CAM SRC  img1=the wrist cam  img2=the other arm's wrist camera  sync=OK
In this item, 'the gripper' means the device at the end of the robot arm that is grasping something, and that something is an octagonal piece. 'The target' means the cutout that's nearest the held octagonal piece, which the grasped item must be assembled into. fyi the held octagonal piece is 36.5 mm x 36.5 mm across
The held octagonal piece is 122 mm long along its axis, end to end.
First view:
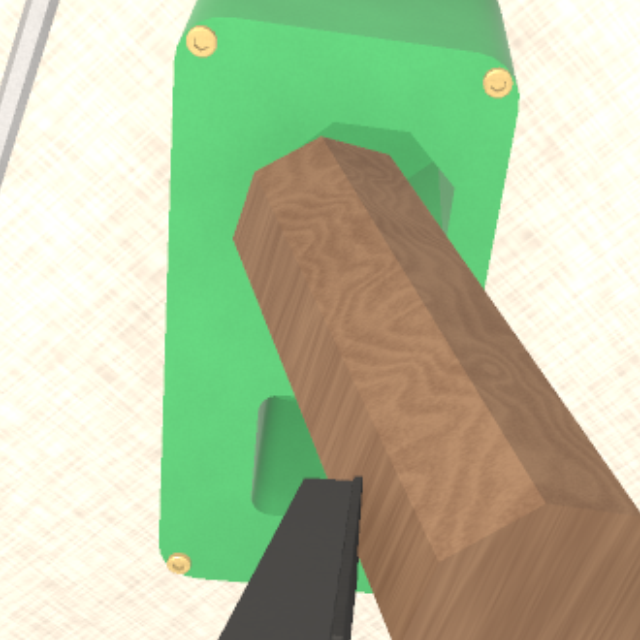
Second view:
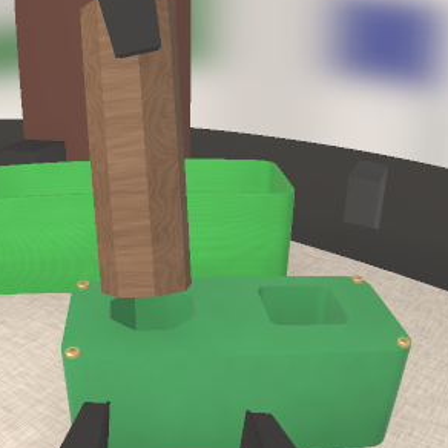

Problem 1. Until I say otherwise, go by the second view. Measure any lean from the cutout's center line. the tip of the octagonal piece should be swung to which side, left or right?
left
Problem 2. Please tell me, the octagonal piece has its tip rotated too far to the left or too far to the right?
Too far to the right.
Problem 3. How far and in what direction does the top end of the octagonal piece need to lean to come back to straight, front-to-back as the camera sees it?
16° toward the camera
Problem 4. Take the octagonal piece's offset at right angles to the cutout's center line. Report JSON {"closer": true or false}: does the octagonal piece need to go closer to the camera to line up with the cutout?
{"closer": false}
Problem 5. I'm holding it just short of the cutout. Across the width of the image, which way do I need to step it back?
To the right.
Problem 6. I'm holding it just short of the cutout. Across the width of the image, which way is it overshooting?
To the left.
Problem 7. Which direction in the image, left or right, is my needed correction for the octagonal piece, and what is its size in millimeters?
Right, 2.1 mm
